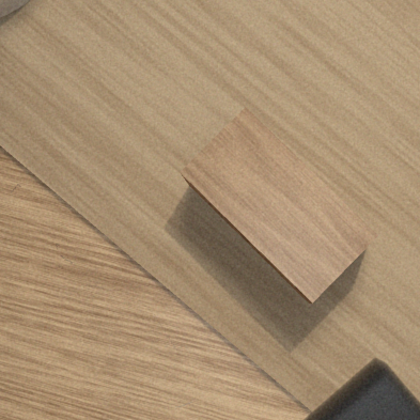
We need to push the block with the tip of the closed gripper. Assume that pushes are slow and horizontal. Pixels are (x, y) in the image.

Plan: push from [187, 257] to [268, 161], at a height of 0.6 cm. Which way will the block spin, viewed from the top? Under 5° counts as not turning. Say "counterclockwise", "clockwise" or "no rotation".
clockwise
